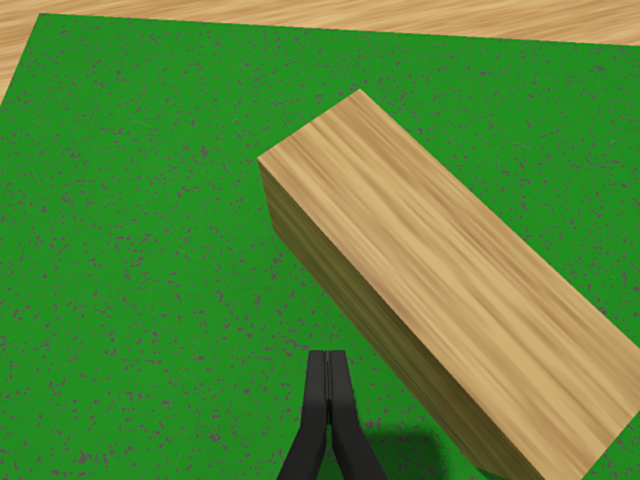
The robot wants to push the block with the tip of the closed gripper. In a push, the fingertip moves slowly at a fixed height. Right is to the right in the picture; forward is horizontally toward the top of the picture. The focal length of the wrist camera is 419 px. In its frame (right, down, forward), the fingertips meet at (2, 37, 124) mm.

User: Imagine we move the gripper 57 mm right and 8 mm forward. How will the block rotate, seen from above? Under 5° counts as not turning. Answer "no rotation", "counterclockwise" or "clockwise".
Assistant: counterclockwise

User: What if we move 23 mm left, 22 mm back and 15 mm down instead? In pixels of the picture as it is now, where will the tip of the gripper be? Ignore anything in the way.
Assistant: (252, 442)

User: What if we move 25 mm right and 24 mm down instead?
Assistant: (395, 370)

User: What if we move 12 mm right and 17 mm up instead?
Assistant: (374, 357)
